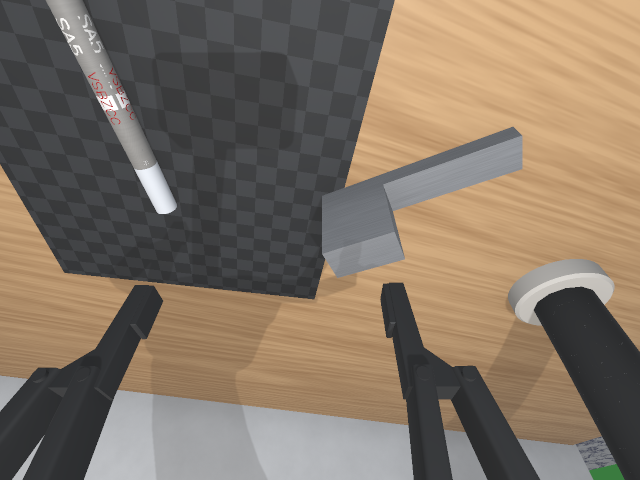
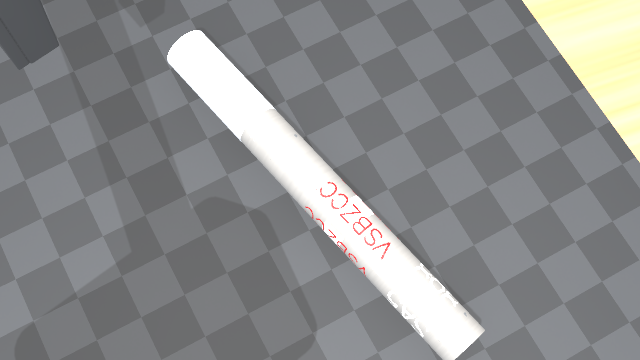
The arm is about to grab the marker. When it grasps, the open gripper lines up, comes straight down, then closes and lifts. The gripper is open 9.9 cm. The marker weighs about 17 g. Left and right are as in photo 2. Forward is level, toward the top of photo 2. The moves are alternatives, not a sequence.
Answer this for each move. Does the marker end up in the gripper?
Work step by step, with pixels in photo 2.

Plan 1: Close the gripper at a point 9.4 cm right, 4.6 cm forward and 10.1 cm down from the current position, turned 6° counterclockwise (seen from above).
Open fingertips: (185, 279) and (408, 69)
Their height above the table: 2.4 cm
Way in: clear.
Between the pads: nothing. They close 0.8 cm short of it.
Answer: No.

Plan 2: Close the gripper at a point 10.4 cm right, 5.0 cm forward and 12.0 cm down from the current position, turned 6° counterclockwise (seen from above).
Open fingertips: (223, 282) and (428, 87)
Their height above the table: 0.5 cm
Way in: clear.
The fingers overlap it by 1.1 cm from their tips.
Width at the pads: 1.5 cm
Once gripped, the pads press on it head-on.
Weight: about 17 g
Center of mass: (316, 187), 0.1 cm horizontally from the middle of where it's gripped
The pads can hold that.
Answer: Yes.

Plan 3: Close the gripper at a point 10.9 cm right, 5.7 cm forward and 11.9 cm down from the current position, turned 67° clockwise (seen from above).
Open fingertips: (219, 98) and (480, 224)
Their height above the table: 0.6 cm
Way in: a finger hits the marker at (217, 74).
Answer: No.
